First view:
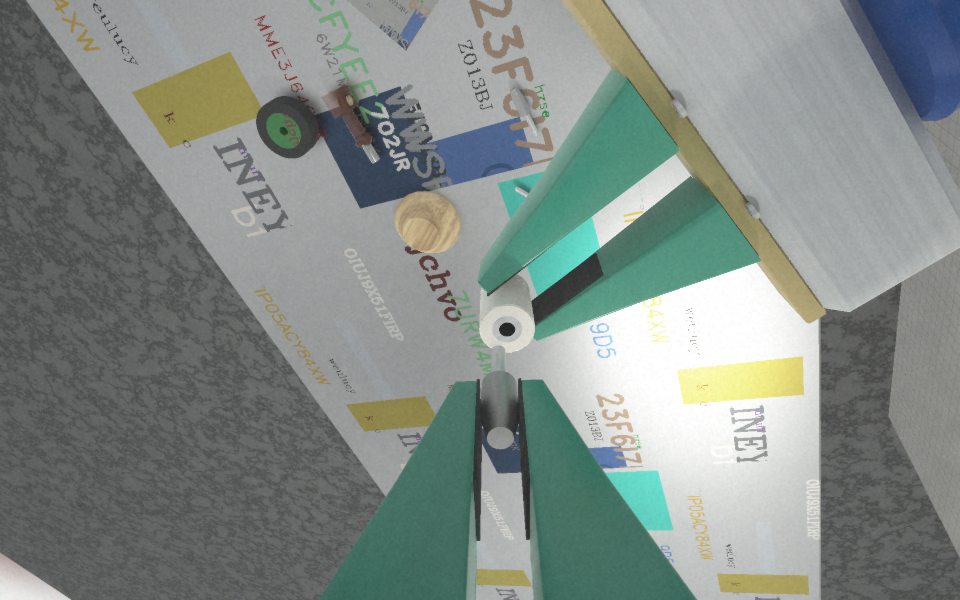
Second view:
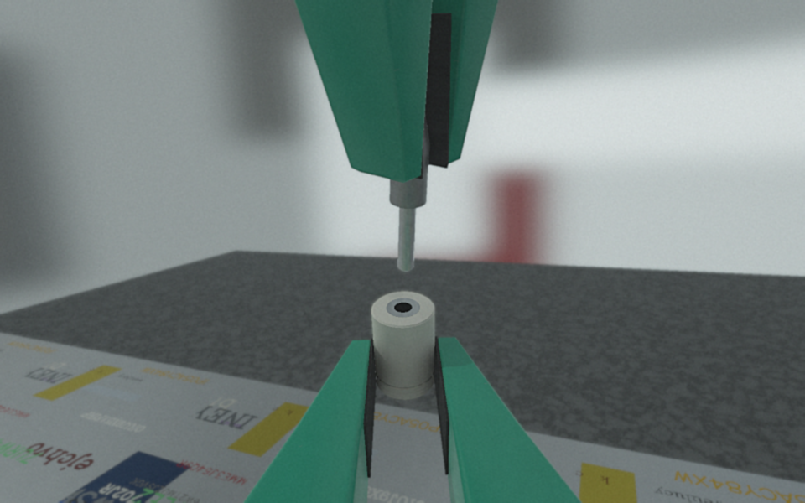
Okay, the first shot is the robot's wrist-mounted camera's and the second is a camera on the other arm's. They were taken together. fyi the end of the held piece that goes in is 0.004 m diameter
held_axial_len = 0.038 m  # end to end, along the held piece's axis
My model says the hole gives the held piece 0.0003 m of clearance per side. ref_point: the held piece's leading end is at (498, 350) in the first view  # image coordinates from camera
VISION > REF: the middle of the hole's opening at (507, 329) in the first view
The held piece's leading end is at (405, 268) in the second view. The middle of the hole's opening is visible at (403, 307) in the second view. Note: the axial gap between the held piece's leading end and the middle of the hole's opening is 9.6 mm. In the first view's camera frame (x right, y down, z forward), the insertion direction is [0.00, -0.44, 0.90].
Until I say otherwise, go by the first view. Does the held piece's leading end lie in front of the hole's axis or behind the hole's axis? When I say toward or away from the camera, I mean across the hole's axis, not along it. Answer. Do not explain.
behind

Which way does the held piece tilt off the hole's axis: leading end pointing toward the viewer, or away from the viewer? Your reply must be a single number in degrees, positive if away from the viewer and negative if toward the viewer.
4

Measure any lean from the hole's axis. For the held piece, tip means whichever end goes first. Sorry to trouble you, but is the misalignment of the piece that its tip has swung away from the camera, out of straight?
Yes
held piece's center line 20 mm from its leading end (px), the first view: (499, 390)
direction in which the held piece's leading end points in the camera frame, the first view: [0.01, -0.38, 0.92]
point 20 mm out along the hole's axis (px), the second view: (401, 235)
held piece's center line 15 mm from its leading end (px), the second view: (407, 213)
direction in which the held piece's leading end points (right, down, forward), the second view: [-0.03, 0.87, 0.49]
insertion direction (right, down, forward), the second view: [0.02, 0.89, 0.46]
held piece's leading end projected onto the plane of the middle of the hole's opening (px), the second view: (406, 301)
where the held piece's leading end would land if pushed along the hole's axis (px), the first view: (497, 333)

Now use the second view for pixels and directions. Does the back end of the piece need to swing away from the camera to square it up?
Yes

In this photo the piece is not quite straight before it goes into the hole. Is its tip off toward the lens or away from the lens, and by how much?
Away from the lens, 2°
